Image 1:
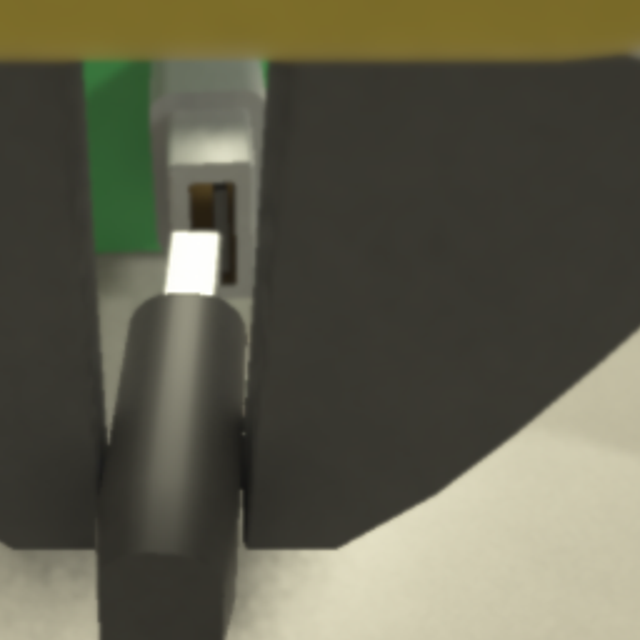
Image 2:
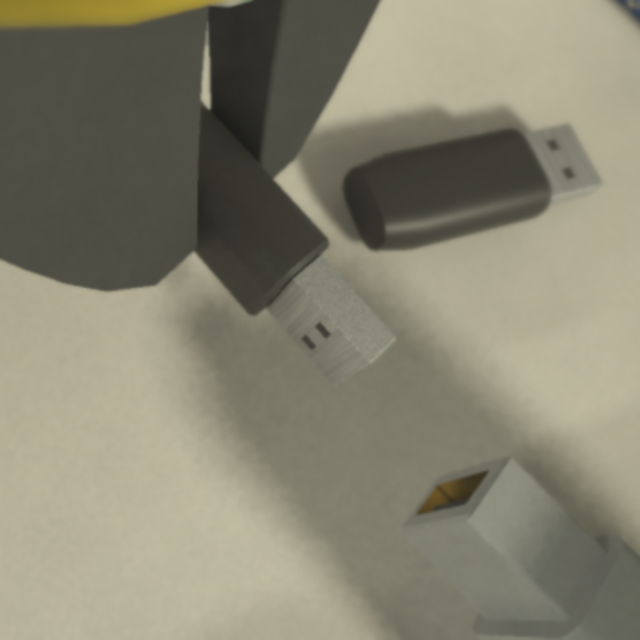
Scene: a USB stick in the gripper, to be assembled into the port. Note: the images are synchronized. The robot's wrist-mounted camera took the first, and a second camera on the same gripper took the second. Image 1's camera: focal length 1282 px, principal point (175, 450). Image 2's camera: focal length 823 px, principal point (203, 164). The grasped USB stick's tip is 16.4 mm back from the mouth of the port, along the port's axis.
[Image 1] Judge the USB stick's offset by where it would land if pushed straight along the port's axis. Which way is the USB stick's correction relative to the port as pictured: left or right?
Right

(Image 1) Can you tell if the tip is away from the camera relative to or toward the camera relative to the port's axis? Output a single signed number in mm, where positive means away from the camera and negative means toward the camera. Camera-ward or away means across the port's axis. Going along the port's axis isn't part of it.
-3.9

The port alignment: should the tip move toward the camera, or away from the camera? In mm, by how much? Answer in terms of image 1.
Away, 3.9 mm
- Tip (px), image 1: (195, 289)
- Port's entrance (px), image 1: (213, 236)
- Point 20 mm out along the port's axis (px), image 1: (219, 345)
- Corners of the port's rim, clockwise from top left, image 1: (187, 183), (235, 181), (237, 285), (192, 287)
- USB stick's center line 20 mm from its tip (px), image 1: (181, 421)
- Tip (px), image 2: (364, 363)
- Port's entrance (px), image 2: (450, 493)
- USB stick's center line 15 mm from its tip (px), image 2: (273, 262)
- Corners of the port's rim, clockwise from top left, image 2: (437, 484), (490, 469), (466, 504), (414, 516)
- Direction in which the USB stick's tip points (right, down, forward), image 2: [0.65, 0.72, -0.22]
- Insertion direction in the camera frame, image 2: [0.70, 0.68, -0.20]
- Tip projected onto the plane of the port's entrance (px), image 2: (477, 475)
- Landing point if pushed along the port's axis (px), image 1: (192, 203)

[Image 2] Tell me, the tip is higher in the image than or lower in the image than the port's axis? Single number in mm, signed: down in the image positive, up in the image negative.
-3.5

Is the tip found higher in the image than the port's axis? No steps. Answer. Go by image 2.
Yes
